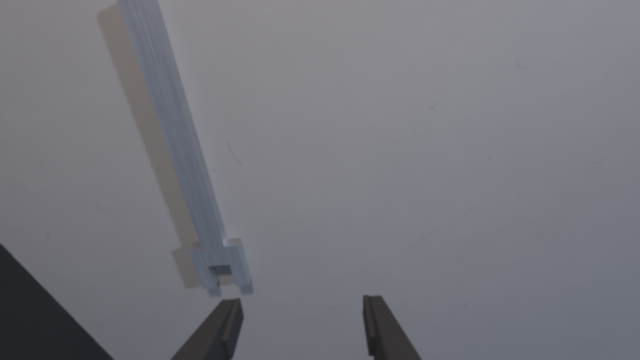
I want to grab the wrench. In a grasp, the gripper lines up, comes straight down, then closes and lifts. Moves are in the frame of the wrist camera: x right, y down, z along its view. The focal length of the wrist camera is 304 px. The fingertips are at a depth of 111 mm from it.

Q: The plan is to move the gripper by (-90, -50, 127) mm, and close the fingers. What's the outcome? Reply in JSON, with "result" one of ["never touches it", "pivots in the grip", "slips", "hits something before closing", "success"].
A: {"result": "success"}
